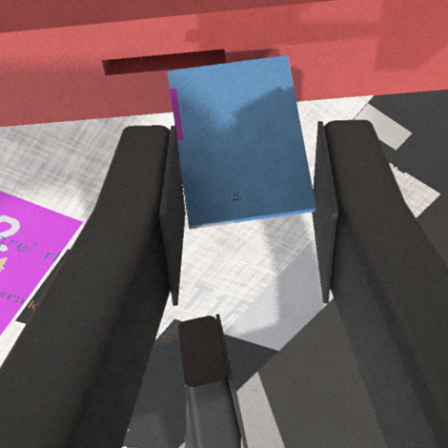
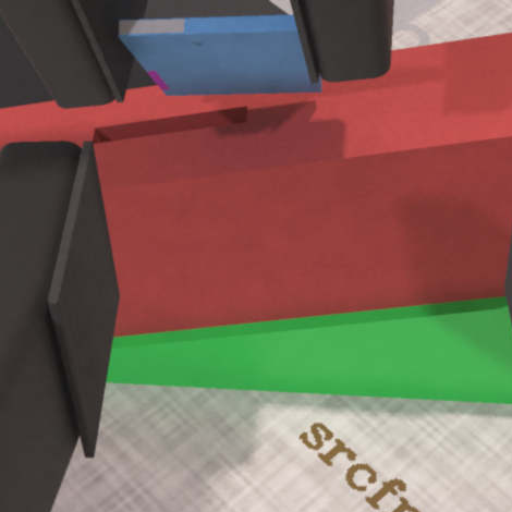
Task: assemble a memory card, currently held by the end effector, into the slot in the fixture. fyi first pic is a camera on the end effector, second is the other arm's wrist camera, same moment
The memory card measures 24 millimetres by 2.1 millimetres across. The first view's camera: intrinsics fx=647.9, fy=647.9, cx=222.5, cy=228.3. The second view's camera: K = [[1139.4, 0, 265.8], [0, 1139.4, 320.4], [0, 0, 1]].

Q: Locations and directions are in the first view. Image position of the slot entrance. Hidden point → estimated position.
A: (164, 62)
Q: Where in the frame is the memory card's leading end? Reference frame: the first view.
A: (227, 64)
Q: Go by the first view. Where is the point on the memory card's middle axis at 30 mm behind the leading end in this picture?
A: (250, 209)
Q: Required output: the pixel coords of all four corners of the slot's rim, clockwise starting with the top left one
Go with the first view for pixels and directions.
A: (101, 60), (224, 48), (226, 64), (105, 75)
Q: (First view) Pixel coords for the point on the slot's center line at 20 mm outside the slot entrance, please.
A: (155, 117)
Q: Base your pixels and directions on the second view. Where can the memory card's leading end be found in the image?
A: (243, 87)
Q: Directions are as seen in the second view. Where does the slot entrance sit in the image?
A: (169, 125)
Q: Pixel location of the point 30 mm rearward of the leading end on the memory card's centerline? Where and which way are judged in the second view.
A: (213, 29)
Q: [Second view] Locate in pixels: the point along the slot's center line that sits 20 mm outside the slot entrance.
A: (129, 27)
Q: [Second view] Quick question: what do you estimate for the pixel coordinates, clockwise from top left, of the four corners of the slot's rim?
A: (94, 127), (247, 105), (246, 122), (92, 144)
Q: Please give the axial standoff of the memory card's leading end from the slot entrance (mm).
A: 5 mm
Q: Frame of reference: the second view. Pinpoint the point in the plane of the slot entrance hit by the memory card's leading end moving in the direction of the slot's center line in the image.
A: (250, 110)
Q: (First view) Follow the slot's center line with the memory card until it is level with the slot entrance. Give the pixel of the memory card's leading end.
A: (227, 53)
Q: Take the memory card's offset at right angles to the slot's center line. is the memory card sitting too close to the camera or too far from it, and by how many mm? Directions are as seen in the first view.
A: too close to the camera, 4 mm
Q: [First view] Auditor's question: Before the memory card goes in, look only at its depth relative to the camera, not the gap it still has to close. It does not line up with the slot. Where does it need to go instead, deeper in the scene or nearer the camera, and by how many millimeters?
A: Deeper in the scene, 4 mm
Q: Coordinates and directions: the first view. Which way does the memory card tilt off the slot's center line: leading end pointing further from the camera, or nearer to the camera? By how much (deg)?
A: nearer, 31°
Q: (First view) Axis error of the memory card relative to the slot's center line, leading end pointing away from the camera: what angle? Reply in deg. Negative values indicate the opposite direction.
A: -31
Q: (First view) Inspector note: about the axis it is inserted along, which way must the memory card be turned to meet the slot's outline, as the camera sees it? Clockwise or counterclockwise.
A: counterclockwise
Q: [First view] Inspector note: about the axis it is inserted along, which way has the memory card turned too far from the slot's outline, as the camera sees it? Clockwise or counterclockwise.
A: clockwise
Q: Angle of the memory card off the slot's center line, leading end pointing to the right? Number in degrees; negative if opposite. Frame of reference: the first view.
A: -12
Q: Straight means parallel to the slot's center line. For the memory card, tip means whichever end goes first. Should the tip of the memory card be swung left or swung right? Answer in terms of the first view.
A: It should be swung right.
